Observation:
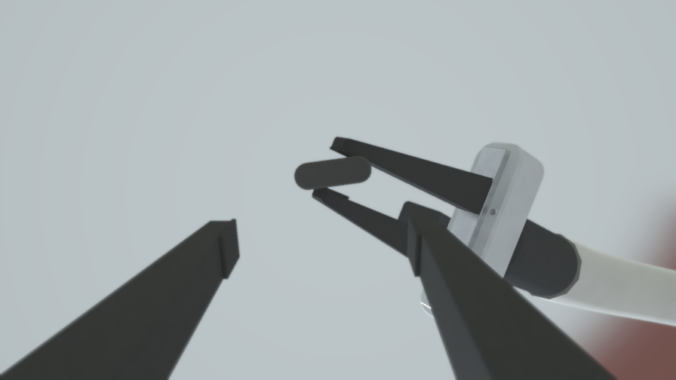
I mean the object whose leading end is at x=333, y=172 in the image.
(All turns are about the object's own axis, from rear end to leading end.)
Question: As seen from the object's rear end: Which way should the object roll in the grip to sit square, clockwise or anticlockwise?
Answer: Anticlockwise
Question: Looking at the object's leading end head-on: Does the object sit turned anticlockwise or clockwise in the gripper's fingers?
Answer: Anticlockwise
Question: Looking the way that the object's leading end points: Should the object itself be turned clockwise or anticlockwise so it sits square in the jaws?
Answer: Anticlockwise
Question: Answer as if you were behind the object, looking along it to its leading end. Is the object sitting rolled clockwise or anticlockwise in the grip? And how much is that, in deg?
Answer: Clockwise, 30 degrees
